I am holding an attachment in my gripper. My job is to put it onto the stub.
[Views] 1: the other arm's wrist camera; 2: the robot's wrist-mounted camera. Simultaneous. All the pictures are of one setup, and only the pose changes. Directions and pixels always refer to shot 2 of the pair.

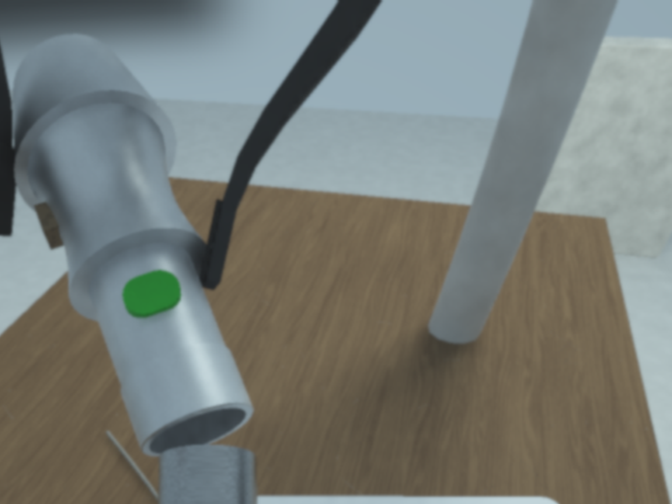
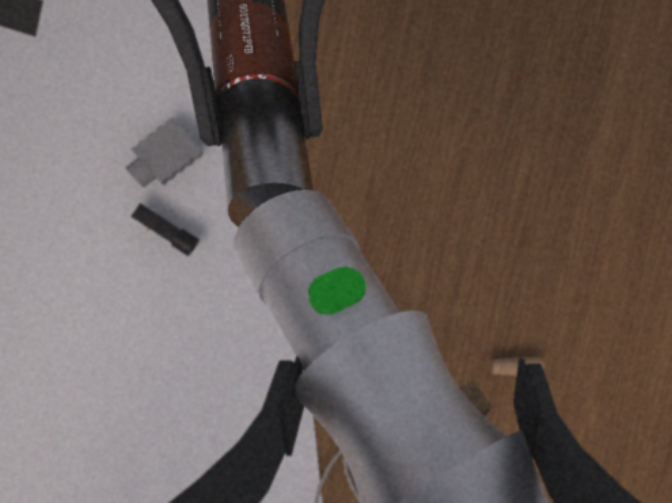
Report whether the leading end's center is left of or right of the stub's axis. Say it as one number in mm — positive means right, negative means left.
2.1
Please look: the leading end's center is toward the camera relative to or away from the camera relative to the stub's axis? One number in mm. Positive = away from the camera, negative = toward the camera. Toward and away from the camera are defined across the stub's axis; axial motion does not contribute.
-0.5
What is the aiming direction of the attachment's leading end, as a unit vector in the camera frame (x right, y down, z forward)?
[-0.52, -0.79, 0.32]

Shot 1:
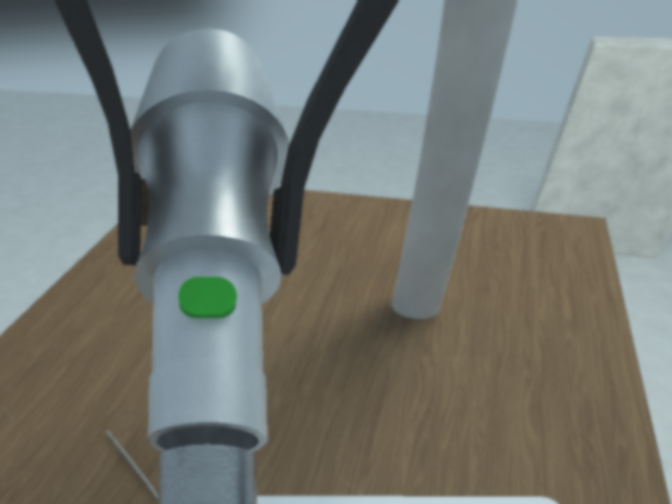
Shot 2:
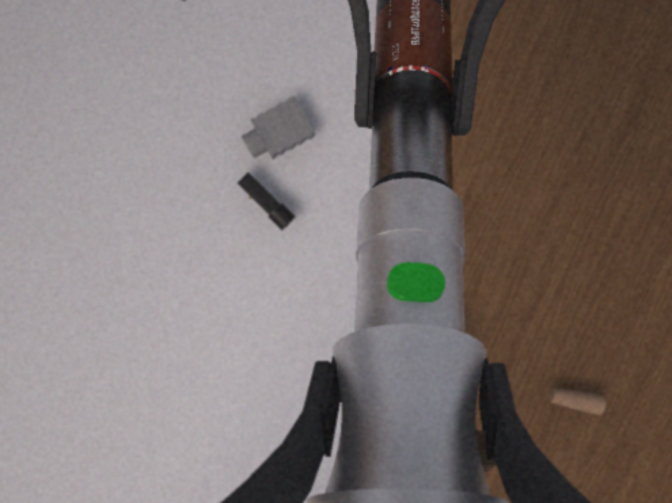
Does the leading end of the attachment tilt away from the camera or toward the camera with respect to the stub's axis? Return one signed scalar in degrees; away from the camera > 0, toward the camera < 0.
0
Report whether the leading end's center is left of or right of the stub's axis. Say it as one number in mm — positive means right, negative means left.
0.0
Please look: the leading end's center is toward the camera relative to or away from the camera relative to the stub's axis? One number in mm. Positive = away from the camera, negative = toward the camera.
0.0
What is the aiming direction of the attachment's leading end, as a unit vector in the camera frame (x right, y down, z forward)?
[0.02, -0.91, 0.42]
